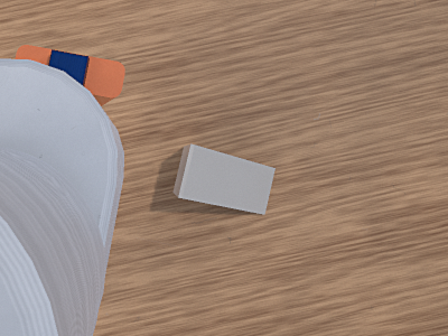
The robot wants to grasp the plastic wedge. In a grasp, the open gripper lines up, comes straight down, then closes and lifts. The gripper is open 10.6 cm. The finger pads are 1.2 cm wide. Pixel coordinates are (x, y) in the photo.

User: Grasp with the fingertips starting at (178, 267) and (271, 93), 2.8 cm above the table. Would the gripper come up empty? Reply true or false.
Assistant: true
